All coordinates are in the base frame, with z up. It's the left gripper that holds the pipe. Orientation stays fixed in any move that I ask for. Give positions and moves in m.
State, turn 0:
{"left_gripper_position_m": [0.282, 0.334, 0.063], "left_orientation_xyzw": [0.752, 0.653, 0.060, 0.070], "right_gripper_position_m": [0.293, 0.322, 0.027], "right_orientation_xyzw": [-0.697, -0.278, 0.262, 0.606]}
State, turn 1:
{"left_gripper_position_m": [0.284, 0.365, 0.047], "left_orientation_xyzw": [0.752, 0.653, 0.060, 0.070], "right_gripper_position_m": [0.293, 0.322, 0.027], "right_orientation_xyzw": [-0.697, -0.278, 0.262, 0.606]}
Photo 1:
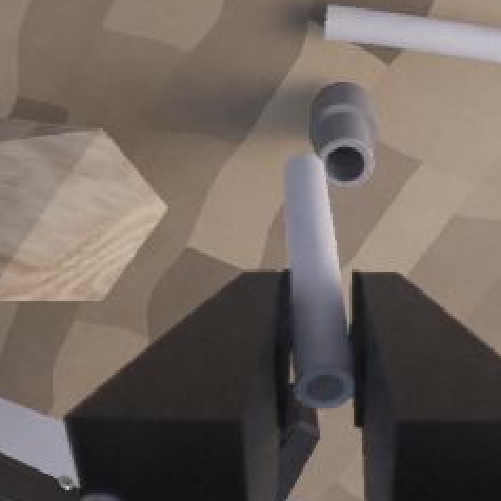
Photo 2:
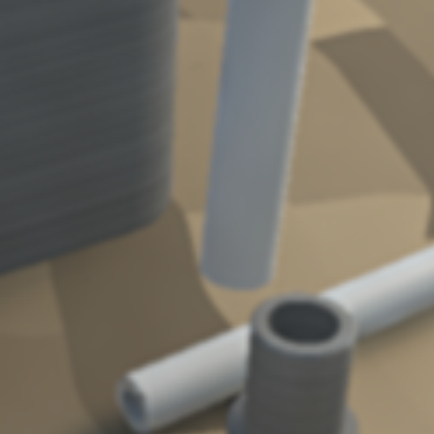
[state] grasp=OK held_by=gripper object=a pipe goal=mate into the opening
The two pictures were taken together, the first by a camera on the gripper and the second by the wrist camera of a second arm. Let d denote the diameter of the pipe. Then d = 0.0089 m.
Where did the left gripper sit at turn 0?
[0.282, 0.334, 0.063]
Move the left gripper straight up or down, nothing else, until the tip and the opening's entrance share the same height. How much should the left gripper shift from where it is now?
[0.000, 0.000, -0.010]
